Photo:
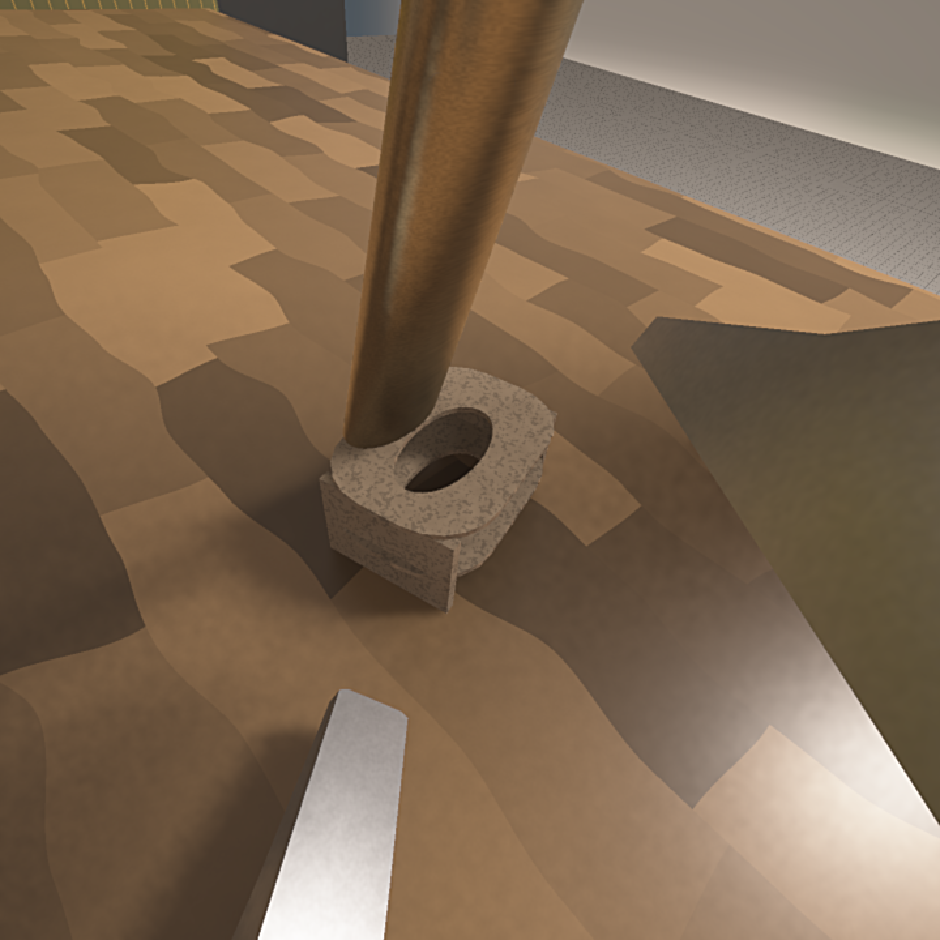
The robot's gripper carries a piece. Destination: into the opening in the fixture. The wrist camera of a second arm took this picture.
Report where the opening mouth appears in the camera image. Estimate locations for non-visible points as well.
[445, 446]
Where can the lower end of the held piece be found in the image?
[392, 411]
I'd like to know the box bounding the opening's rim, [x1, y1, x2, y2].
[393, 407, 493, 492]
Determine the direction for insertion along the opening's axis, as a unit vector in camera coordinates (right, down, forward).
[-0.09, 0.67, 0.74]
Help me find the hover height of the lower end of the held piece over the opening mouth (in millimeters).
2.4
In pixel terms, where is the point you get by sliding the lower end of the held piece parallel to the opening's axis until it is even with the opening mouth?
[392, 418]
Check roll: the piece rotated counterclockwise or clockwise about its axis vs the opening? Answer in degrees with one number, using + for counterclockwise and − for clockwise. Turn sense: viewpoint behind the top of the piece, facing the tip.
-9
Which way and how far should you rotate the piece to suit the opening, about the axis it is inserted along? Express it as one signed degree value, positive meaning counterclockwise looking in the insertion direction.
+9°
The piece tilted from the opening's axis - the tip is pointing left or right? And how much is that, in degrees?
10 degrees left
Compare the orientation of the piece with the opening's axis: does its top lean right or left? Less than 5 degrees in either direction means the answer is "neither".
Right
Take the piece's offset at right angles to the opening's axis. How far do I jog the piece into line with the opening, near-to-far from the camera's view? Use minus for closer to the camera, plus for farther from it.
-9.8 mm
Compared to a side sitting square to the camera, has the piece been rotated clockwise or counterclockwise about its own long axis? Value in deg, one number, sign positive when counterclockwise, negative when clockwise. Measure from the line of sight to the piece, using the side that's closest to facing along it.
-34
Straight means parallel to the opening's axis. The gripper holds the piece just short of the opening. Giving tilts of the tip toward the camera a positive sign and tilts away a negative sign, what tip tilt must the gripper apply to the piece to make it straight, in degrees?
+13°
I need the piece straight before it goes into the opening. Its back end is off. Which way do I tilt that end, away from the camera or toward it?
Away from the camera.
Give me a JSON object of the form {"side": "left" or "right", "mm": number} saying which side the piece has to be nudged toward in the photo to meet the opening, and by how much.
{"side": "right", "mm": 13.7}
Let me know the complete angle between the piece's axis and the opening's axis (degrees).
16
